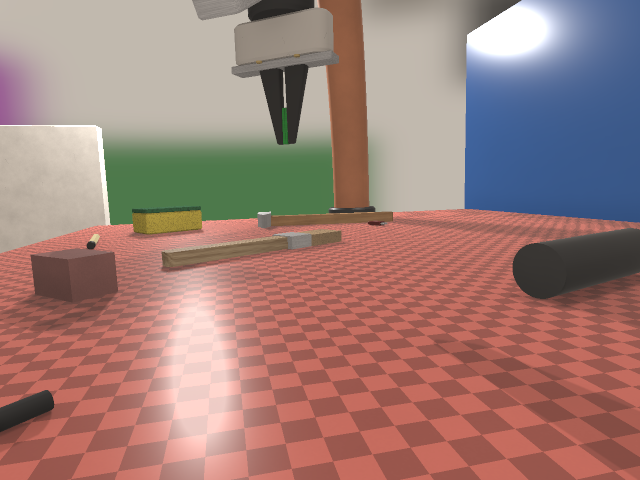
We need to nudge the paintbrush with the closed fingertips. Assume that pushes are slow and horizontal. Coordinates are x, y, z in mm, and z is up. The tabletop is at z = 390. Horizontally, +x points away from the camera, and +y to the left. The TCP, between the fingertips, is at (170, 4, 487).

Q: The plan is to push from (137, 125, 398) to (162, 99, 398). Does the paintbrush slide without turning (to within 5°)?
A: Yes
